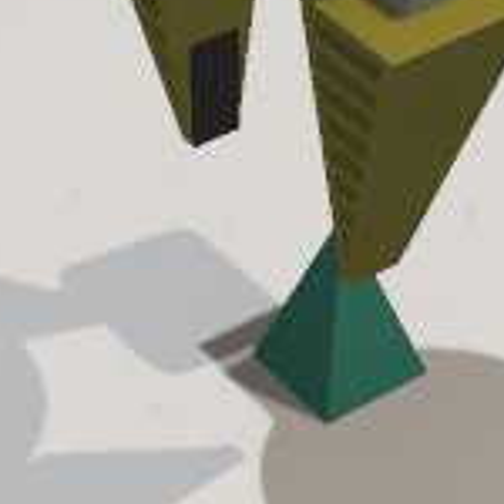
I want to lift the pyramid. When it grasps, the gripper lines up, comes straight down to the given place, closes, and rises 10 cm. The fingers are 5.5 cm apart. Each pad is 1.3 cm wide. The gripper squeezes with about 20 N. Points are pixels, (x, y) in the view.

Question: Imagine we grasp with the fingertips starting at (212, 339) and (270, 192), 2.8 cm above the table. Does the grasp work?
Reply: No
